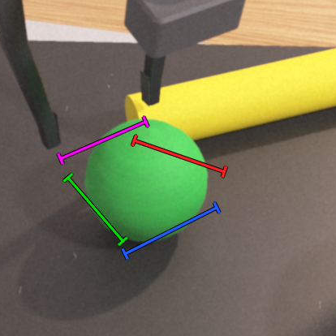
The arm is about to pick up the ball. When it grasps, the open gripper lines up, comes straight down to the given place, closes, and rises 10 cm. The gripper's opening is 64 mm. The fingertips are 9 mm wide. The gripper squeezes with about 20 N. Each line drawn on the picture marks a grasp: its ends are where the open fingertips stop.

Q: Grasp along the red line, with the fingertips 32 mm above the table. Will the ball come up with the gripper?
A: No.
